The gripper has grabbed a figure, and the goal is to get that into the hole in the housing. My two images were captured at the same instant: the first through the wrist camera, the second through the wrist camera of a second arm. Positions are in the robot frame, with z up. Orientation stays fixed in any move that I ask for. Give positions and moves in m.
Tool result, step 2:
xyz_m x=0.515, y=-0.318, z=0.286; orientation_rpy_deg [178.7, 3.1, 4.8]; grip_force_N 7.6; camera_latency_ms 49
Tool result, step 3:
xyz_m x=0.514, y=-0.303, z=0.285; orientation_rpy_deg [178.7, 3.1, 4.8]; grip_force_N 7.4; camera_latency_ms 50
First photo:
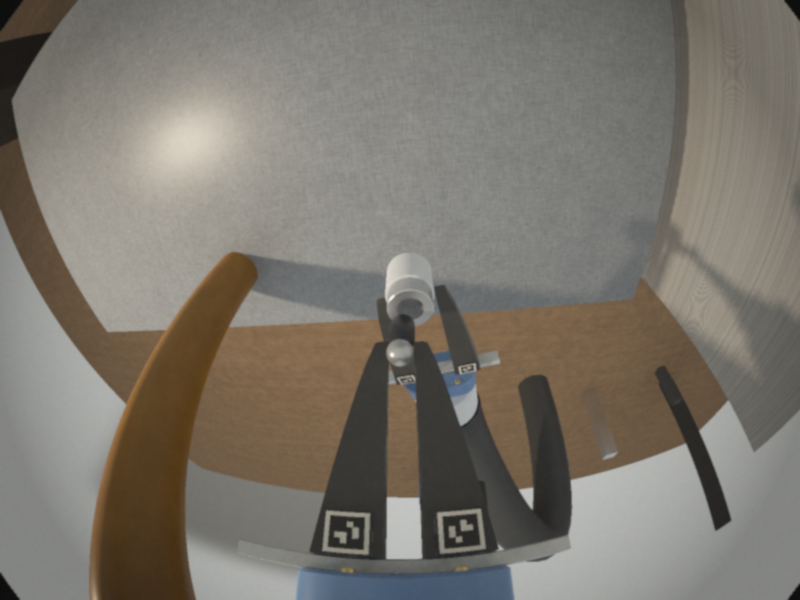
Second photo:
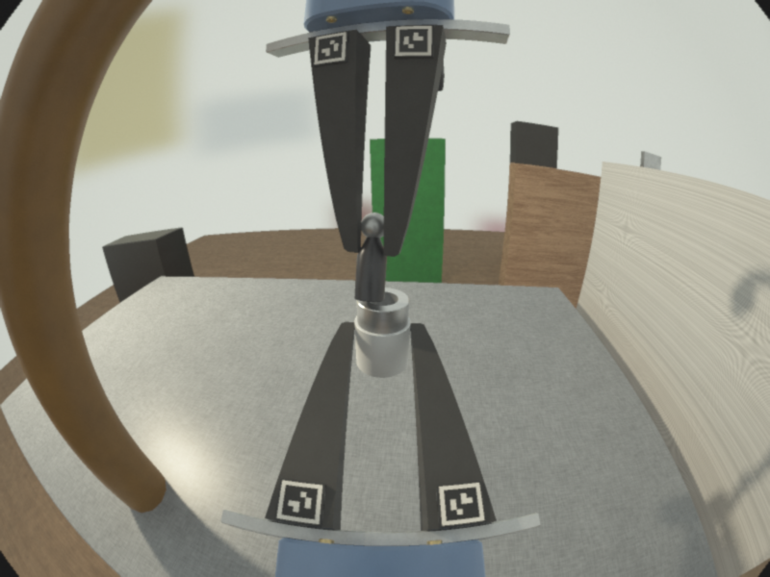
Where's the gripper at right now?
x=0.514, y=-0.303, z=0.285

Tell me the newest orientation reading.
[178.7, 3.1, 4.8]

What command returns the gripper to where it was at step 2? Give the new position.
x=0.515, y=-0.318, z=0.286
